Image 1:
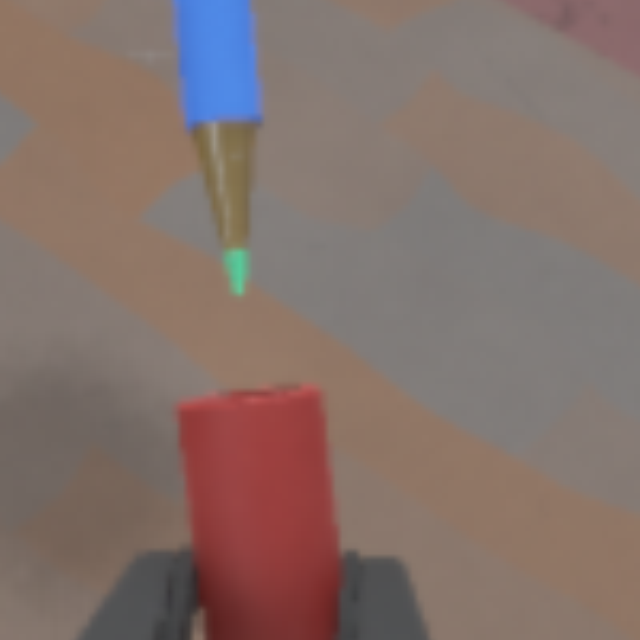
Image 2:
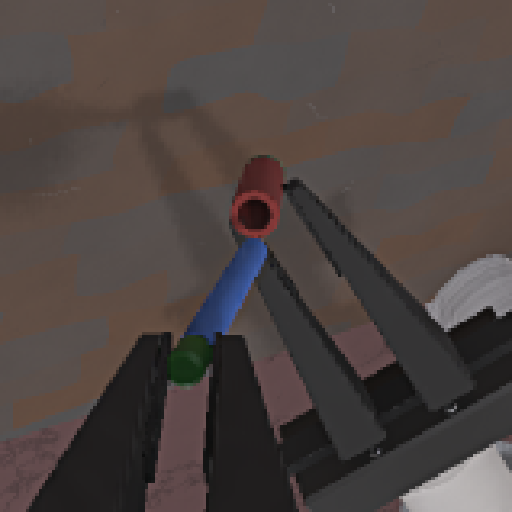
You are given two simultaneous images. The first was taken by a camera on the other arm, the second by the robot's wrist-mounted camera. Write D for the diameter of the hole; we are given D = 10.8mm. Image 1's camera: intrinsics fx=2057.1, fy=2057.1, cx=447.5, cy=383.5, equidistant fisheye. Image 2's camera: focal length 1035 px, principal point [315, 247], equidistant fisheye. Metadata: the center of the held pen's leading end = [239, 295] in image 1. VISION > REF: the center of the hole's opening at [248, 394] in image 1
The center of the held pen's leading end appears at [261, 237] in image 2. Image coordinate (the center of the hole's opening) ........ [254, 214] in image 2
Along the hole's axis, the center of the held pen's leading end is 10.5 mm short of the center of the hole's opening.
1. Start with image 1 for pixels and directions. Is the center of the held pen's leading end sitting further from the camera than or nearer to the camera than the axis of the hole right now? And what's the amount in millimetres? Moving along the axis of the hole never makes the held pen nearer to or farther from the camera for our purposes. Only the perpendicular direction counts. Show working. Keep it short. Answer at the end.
Image 1: leading end at [239, 295], hole at [248, 394]
Image 2: leading end at [261, 237], hole at [254, 214]
Let g be the gap along the axis, d the offset away from image 1's camera, and s the offset to the right in image 1
s ≈ 0.2 mm
In image 1 it looks 10.2 mm out along the axis: 1.0 g + 0.07 d = 10.2
In image 2 it looks 3.7 mm across the axis (right is positive): -0.76 d + 0.65 s = 3.7
Solving: g = 10.5 mm, d = -4.7 mm
Answer: Nearer, 4.7 mm

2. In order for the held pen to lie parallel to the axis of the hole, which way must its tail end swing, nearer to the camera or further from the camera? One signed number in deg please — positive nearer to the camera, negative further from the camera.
7
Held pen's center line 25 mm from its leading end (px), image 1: [217, 58]
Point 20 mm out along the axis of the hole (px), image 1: [227, 205]
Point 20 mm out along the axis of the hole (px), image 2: [249, 235]
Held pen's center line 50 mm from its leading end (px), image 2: [236, 280]
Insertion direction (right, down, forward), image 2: [0.02, -0.34, 0.94]
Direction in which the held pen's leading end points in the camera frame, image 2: [0.08, -0.23, 0.97]
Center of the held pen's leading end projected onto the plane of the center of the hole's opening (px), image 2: [264, 226]
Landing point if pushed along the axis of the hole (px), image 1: [251, 397]

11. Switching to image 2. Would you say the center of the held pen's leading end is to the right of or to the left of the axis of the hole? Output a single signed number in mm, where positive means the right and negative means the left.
3.6

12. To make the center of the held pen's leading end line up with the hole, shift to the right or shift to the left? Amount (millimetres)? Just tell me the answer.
Left, 3.6 mm
